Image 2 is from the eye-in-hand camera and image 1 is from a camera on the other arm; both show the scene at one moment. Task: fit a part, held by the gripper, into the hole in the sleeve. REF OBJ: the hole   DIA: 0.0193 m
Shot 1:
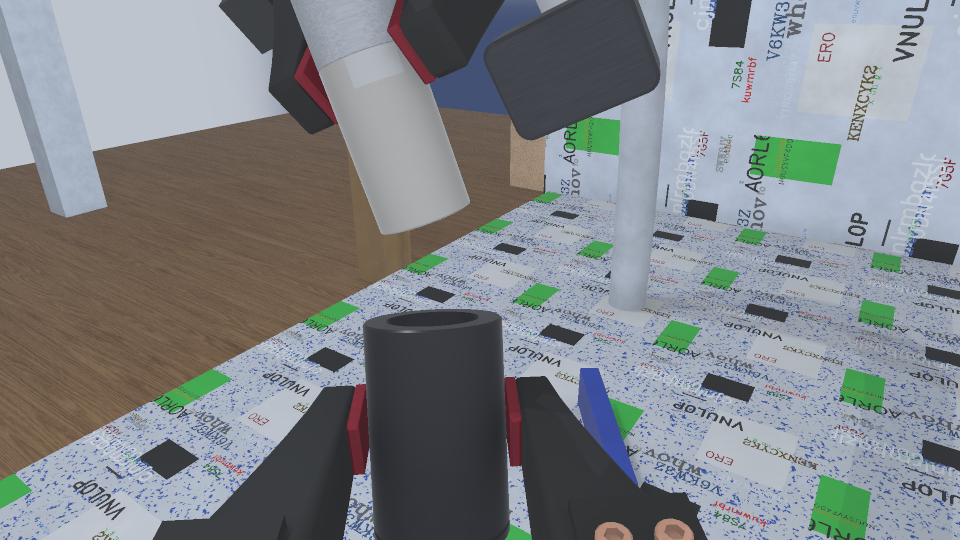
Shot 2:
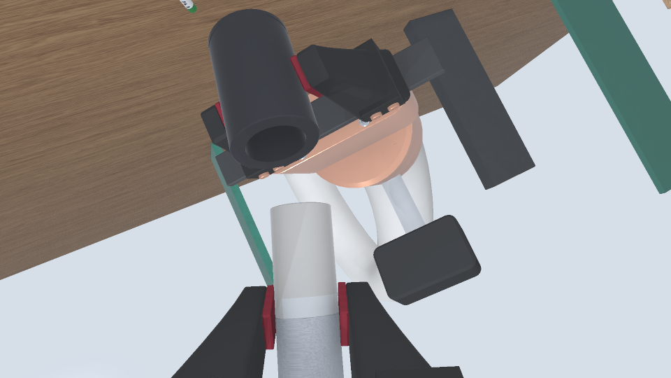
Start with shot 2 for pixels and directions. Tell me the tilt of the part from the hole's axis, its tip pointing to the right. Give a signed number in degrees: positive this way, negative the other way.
11
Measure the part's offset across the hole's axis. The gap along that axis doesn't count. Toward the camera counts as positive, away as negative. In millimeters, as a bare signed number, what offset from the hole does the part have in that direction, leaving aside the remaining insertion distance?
-5
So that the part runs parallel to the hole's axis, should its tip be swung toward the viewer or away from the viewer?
Away
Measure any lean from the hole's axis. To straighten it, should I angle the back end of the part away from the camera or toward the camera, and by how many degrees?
Toward the camera, 16 degrees
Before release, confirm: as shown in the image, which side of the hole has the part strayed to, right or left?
Right
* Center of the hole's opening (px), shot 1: (432, 318)
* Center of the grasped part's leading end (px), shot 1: (426, 218)
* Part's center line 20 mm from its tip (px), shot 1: (389, 118)
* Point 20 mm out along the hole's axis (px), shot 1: (428, 220)
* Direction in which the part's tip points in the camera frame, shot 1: [0.32, 0.92, 0.23]
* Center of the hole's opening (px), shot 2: (276, 144)
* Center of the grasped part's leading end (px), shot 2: (300, 206)
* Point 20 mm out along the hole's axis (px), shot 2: (291, 200)
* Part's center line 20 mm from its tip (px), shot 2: (304, 274)
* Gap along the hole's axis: 0.020 m
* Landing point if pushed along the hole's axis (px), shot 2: (285, 151)
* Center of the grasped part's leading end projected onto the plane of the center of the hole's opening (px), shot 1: (431, 322)
